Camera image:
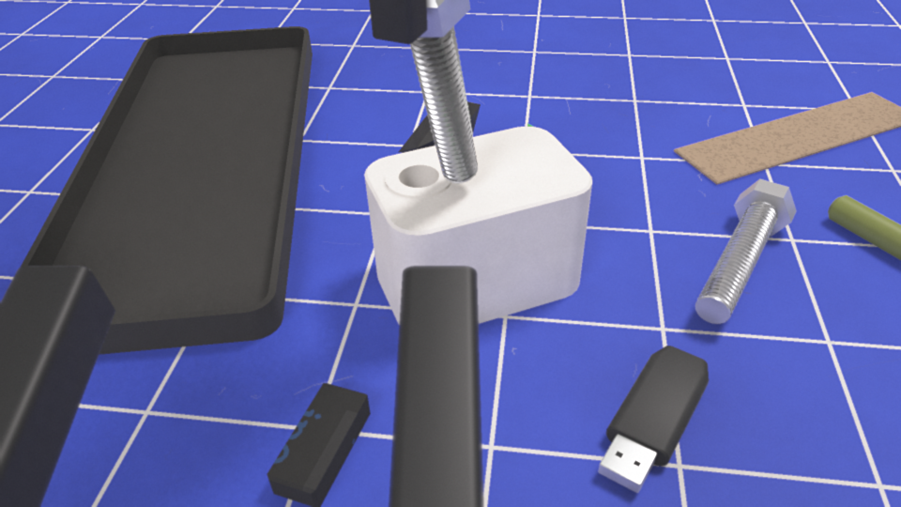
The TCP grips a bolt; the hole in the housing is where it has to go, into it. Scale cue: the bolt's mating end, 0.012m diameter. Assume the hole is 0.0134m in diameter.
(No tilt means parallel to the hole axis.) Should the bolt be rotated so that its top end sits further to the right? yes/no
yes
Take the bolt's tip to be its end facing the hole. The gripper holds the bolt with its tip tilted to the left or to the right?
The tip is tilted to the right.
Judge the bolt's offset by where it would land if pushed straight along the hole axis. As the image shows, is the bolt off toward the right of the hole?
Yes
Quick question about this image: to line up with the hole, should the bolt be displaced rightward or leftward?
It should be displaced leftward.
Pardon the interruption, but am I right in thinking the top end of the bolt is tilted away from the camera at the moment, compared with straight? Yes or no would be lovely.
No
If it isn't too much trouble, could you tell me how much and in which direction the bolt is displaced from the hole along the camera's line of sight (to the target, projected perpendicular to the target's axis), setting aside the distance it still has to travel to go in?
5.8 mm toward the camera
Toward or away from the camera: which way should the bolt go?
Away from the camera
